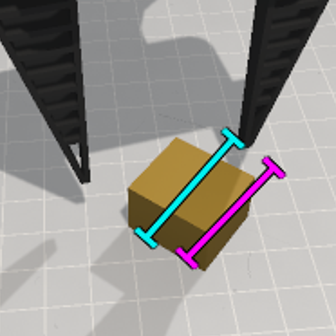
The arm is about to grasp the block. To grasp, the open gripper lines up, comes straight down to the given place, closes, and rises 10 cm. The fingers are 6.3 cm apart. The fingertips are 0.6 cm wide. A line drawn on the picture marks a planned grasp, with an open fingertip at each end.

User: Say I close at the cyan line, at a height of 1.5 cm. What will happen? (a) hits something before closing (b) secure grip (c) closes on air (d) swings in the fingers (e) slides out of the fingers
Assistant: b
